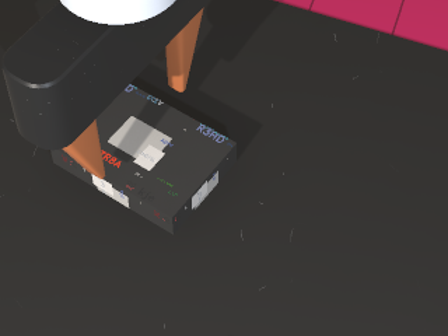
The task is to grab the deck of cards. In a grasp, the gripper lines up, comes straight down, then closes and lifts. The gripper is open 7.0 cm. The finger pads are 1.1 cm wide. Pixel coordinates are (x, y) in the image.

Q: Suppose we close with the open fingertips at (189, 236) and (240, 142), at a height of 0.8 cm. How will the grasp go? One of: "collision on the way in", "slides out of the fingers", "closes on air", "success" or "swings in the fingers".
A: slides out of the fingers
